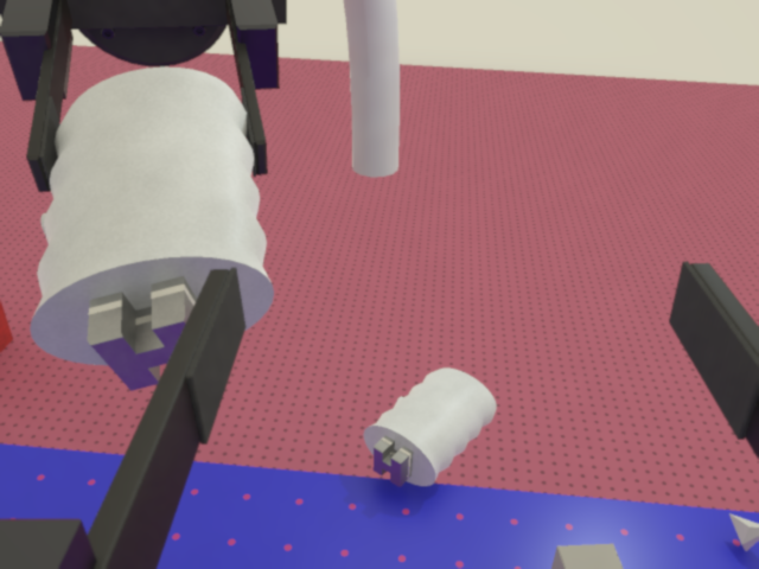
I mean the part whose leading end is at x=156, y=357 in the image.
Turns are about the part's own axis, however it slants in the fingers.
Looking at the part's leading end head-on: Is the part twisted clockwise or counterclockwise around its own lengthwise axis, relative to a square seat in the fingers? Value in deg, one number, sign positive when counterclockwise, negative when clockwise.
14
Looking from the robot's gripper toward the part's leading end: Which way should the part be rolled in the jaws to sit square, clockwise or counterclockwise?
counterclockwise
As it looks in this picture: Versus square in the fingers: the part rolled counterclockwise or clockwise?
counterclockwise
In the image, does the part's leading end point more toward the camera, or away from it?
toward
